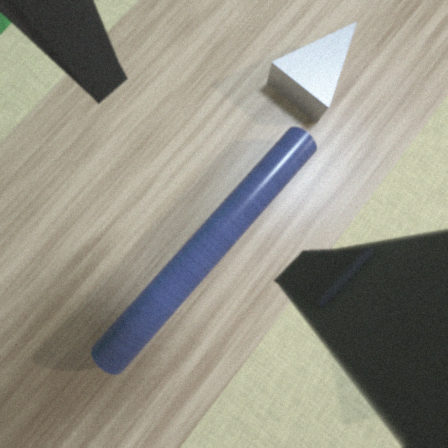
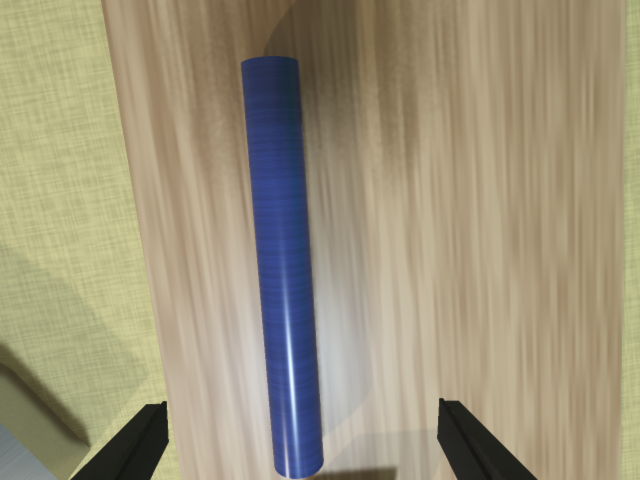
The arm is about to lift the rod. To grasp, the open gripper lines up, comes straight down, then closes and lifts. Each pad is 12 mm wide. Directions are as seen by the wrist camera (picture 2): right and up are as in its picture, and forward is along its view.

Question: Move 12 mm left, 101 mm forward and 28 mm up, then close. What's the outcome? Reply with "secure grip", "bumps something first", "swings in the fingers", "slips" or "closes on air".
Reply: secure grip

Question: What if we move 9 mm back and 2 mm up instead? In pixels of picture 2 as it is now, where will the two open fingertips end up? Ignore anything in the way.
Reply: [156, 429] and [449, 425]

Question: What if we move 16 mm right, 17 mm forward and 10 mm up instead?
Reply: [241, 363] and [475, 361]
